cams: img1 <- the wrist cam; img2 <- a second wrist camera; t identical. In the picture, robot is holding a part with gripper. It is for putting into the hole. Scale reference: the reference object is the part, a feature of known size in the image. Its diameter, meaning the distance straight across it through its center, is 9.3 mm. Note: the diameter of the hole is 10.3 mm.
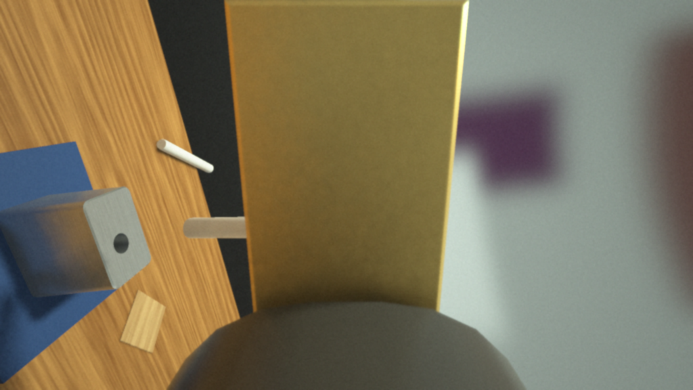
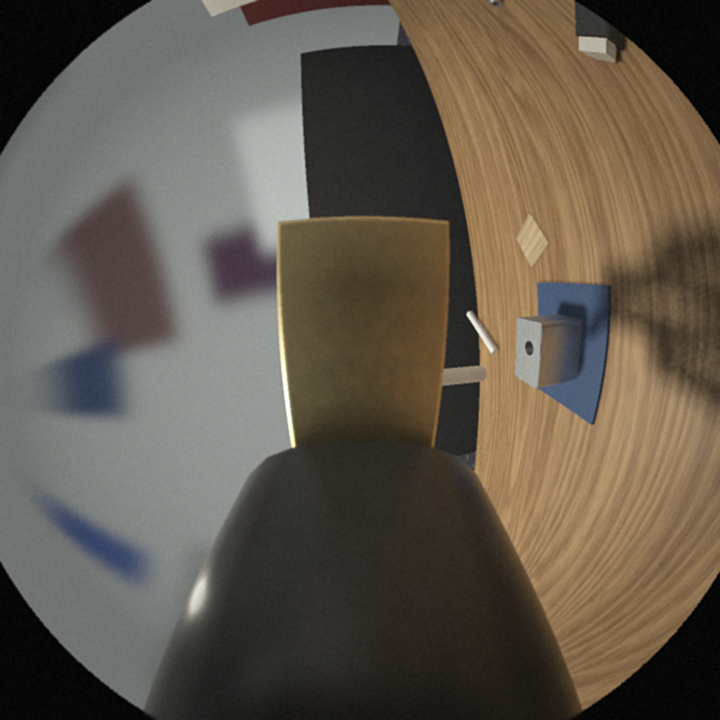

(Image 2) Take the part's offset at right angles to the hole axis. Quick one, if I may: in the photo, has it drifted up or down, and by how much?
Down, 11.8 mm
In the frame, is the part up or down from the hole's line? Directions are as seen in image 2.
It's down from the line in the frame.
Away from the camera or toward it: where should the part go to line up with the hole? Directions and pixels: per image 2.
Away from it
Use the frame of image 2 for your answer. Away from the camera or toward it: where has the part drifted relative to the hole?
Toward it
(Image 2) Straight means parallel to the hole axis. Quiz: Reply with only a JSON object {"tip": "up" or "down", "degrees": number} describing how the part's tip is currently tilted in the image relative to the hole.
{"tip": "down", "degrees": 2.4}
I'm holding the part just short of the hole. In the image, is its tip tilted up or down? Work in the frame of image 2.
Down
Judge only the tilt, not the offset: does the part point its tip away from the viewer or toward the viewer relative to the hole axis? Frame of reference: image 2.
away
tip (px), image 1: [188, 228]
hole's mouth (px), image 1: [121, 243]
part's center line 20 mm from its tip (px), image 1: [230, 227]
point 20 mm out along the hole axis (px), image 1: [160, 239]
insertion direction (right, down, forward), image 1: [-0.99, 0.11, 0.04]
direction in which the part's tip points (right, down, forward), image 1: [-1.00, 0.02, 0.09]
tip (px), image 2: [483, 373]
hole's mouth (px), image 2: [529, 348]
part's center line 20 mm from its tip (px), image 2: [453, 376]
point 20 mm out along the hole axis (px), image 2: [505, 351]
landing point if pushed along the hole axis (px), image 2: [538, 364]
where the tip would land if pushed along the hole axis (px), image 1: [98, 237]
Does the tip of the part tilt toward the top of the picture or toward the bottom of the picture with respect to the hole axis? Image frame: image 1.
up
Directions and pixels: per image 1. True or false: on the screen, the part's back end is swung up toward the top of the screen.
False
